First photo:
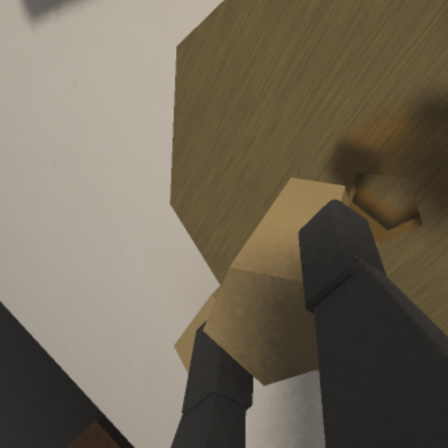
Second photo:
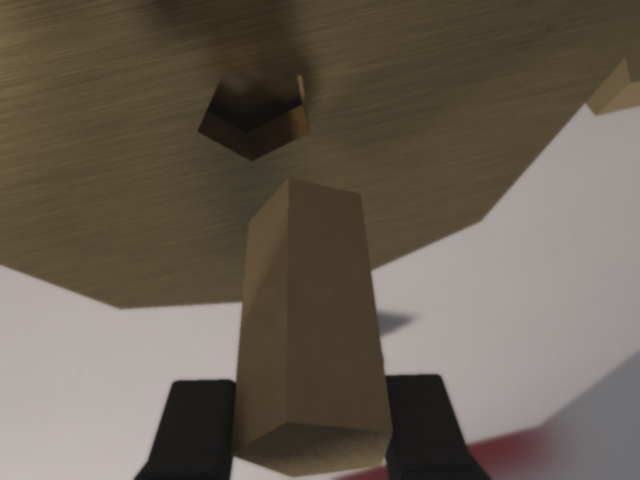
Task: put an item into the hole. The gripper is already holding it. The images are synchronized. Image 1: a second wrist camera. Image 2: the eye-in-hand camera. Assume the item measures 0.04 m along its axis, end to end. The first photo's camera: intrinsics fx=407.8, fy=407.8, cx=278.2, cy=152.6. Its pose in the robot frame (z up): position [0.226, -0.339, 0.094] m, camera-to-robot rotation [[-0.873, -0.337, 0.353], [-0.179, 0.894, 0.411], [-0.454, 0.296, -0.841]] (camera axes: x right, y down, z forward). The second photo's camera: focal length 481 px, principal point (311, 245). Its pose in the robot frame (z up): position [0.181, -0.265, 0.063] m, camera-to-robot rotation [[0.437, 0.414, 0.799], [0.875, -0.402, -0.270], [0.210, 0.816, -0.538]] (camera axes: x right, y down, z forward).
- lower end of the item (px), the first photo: (314, 216)
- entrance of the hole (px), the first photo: (381, 207)
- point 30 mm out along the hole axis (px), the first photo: (344, 268)
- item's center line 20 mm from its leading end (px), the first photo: (296, 258)
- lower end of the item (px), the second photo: (309, 221)
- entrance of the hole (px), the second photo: (257, 117)
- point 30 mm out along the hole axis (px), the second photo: (288, 257)
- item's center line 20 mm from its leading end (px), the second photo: (312, 315)
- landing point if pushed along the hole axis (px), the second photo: (292, 156)
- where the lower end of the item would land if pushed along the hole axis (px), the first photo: (336, 190)

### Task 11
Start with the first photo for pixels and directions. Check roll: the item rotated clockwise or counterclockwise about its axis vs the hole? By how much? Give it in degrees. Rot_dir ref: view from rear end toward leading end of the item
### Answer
7 deg clockwise

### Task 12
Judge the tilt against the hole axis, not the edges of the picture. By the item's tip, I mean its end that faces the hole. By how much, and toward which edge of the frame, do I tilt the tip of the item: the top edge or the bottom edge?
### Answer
3° toward the top edge

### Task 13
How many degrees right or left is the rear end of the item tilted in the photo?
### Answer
13° right.

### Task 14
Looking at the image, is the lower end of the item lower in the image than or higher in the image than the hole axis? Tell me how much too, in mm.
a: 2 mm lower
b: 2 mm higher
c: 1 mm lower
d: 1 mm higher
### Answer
b

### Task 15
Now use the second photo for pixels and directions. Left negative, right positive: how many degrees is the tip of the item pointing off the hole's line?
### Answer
10°
